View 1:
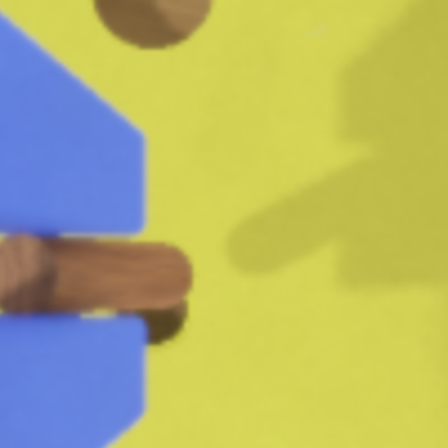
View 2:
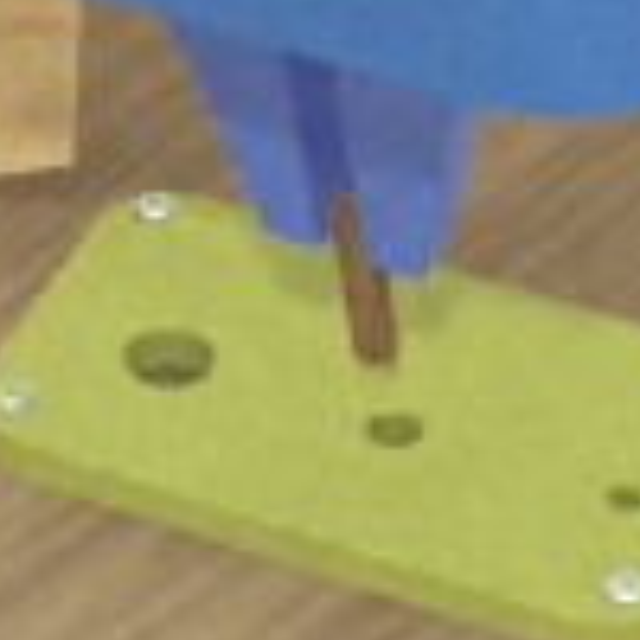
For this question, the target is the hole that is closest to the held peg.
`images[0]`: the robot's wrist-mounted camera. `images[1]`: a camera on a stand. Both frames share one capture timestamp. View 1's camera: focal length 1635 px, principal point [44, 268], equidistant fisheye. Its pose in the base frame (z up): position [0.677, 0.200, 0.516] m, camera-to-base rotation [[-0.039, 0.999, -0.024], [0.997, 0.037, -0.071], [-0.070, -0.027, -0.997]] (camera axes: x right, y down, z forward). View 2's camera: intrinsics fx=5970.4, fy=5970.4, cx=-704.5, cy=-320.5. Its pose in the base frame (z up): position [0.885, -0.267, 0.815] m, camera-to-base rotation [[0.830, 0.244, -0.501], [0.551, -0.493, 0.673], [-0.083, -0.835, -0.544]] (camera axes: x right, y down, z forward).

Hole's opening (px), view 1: [151, 308]
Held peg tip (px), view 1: [162, 275]
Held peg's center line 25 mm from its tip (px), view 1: [37, 275]
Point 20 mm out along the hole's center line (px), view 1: [150, 307]
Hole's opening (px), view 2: [393, 426]
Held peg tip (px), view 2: [376, 346]
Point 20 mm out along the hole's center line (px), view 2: [396, 284]
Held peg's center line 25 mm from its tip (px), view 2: [354, 217]
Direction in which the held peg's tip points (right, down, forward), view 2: [0.23, 0.63, 0.74]
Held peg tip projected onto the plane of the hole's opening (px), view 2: [374, 415]
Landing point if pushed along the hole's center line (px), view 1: [162, 278]
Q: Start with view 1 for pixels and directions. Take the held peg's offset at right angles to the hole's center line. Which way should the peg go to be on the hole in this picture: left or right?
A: left
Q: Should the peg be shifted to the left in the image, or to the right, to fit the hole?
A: It should be shifted to the left.
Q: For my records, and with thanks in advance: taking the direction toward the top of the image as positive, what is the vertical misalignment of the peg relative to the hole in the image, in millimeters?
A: +2.5 mm
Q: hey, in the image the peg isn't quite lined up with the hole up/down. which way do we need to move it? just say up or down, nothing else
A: down
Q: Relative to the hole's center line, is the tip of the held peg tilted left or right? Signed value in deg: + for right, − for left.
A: 18
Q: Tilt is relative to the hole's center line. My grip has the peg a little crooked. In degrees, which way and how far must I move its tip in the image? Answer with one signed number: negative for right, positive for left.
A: 18°
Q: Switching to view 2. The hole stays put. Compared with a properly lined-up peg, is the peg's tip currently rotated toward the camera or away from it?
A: The tip is rotated 17° away from the camera.
